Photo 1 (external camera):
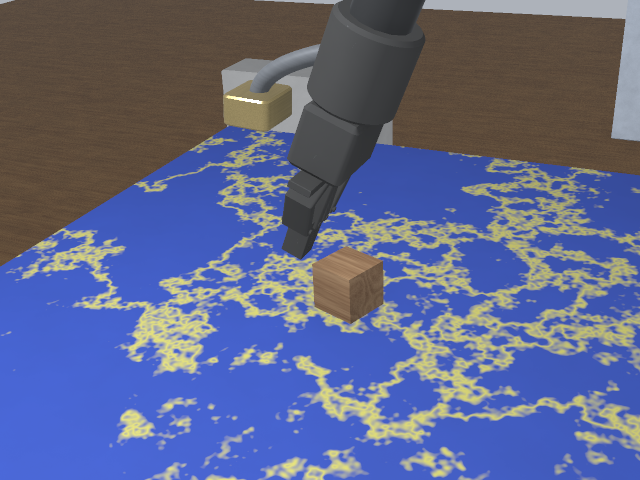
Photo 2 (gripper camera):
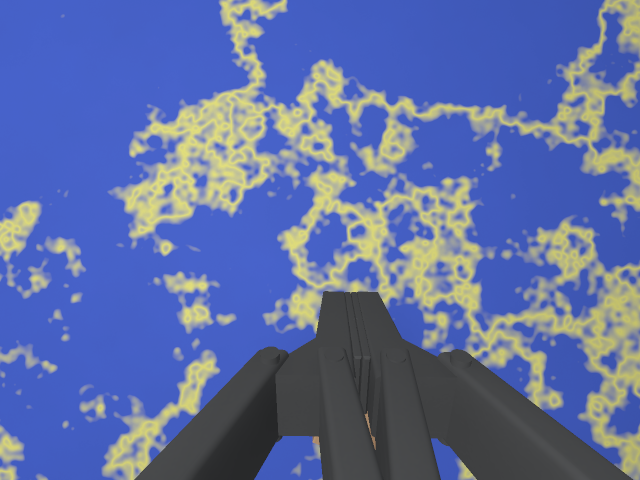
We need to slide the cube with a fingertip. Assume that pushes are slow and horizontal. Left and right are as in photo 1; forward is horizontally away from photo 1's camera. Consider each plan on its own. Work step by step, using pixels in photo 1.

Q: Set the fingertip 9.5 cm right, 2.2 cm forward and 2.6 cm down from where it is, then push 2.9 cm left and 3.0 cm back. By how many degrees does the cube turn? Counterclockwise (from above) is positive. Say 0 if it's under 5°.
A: Center of mass: (348, 284)
Path: (410, 259) to (378, 278)
Looking along the push, its line passes 2.0 cm left of the center of mass.
Pushing on the left turns it clockwise.
Answer: -25

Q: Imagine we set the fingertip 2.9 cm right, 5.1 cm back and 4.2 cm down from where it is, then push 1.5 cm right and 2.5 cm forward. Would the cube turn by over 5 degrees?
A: Center of mass: (348, 284)
Path: (334, 325) to (352, 307)
Looking along the push, its line passes 1.3 cm right of the center of mass.
Pushing on the right turns it counterclockwise.
Answer: Yes.

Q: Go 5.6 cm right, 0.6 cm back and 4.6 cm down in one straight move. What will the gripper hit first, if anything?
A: Path of the gripper's tip: (296, 249) to (367, 298)
Height above the table: 5.2 cm to 0.6 cm
After 1.3 cm, a finger hits the cube at (324, 258).
Answer: The cube

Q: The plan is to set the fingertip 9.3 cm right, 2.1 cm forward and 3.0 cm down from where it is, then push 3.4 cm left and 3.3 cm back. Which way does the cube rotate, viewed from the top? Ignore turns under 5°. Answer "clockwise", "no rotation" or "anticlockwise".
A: Center of mass: (348, 284)
Path: (408, 264) to (370, 285)
Looking along the push, its line passes 1.7 cm left of the center of mass.
Pushing on the left turns it clockwise.
Answer: clockwise

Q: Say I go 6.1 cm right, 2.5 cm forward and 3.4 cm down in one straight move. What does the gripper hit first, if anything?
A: Path of the gripper's tip: (296, 249) to (370, 267)
Height above the table: 5.2 cm to 1.8 cm
After 1.8 cm, a finger hits the cube at (319, 264).
Answer: The cube

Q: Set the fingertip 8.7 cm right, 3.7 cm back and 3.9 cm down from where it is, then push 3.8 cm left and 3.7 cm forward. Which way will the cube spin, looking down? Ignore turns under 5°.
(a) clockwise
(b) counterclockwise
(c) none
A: Center of mass: (348, 284)
Path: (407, 309) to (358, 287)
Looking along the push, its line passes 1.0 cm right of the center of mass.
Pushing on the right turns it counterclockwise.
Answer: b
